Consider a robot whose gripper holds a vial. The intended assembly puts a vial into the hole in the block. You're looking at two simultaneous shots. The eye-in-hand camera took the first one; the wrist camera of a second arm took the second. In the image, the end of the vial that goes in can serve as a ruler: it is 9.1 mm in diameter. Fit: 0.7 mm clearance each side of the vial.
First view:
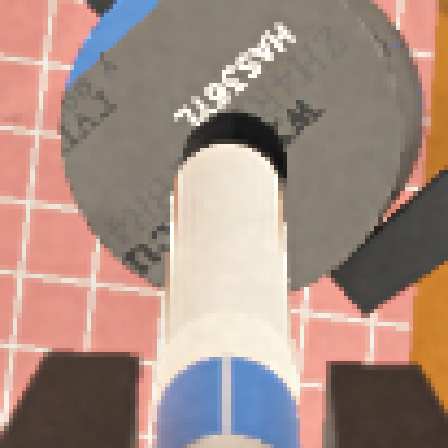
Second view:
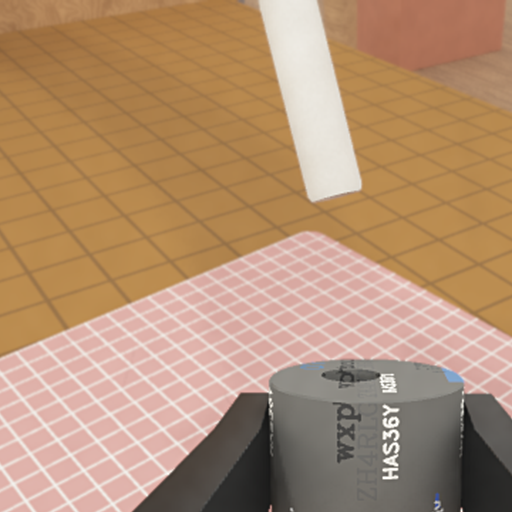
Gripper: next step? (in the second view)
Tilt the vial's back end 14 deg right and 3 deg towards the camera, pivoting on its leading end. Move the vial 0.0025 m right and 0.0023 m away from the camera. Then push it straight in.
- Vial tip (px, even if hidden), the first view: [227, 192]
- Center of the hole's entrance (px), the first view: [234, 165]
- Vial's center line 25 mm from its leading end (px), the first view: [227, 290]
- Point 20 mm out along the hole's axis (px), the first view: [204, 179]
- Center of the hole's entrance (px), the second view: [351, 375]
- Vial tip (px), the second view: [336, 196]
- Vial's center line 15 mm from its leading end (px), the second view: [313, 105]
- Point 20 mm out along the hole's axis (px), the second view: [351, 259]
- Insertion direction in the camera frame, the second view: [0.00, 0.98, 0.17]
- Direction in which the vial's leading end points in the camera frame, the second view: [0.24, 0.96, 0.12]
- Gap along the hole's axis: 0.0306 m
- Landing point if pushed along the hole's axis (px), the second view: [336, 378]
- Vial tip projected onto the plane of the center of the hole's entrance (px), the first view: [269, 168]
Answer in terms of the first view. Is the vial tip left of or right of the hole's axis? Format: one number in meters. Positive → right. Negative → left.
0.0034
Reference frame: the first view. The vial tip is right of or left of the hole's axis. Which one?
Right
